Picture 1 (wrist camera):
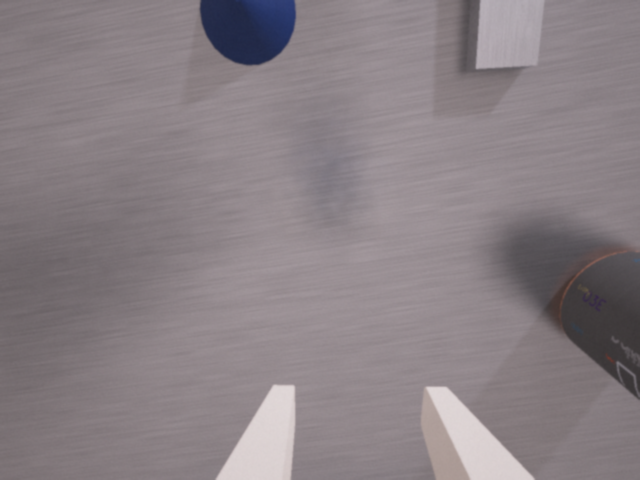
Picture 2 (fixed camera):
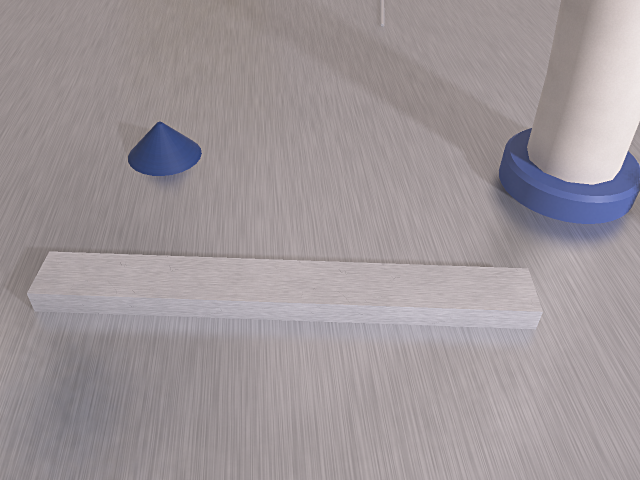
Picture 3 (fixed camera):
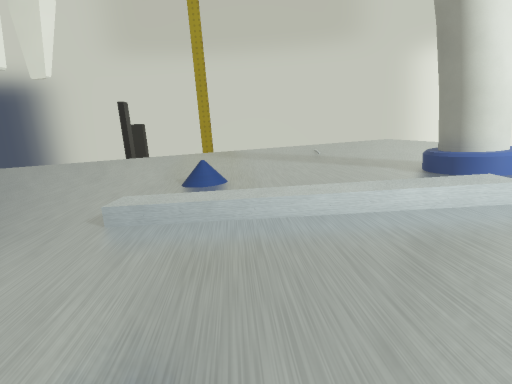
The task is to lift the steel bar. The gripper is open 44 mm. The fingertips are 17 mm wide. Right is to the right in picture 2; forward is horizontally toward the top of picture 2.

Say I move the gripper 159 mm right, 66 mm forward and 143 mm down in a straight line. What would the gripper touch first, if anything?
The cone
